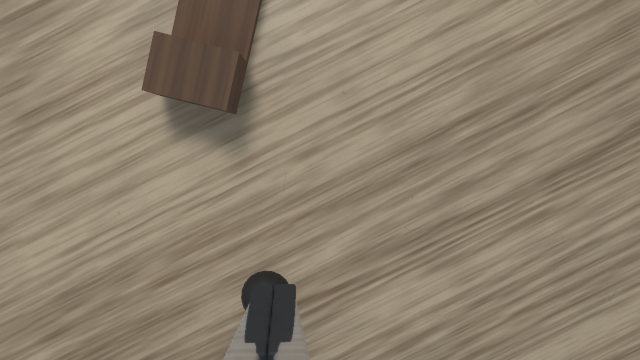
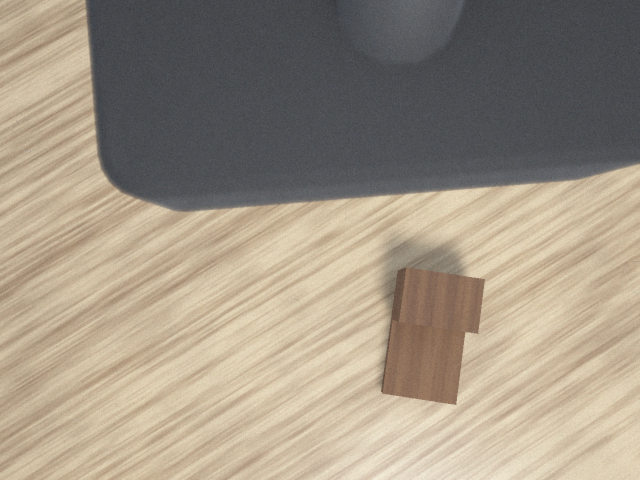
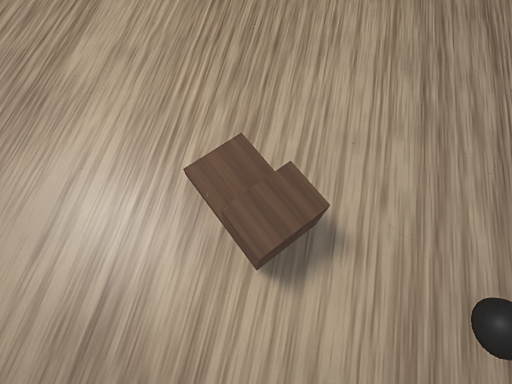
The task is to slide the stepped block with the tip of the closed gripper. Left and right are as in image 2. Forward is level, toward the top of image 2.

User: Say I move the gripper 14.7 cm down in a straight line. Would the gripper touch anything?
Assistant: No.
